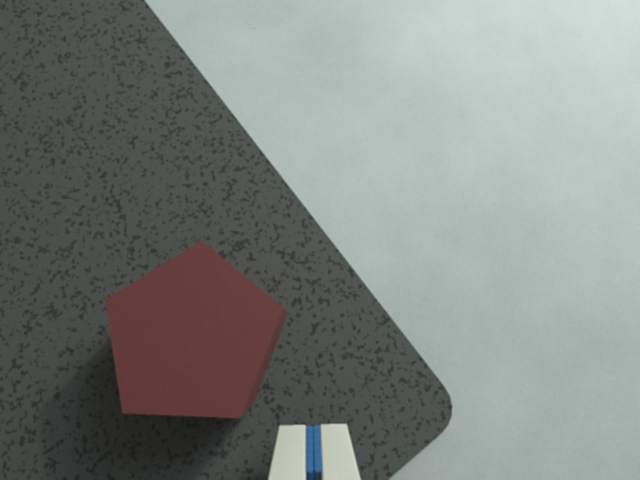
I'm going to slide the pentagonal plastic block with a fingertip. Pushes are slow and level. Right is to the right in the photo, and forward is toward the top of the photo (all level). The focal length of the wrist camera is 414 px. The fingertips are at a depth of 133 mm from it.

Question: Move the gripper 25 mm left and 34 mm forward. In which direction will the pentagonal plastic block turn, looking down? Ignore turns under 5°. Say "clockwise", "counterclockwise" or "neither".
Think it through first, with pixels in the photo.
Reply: The push goes from (313, 446) to (240, 336).
In the photo, it goes mostly up.
The center of mass is at (202, 333). Projected to the push's height, it's at (206, 334).
The push's line passes right of the center of mass.
Pushing up, right of the center of mass, turns it counterclockwise.
Answer: counterclockwise
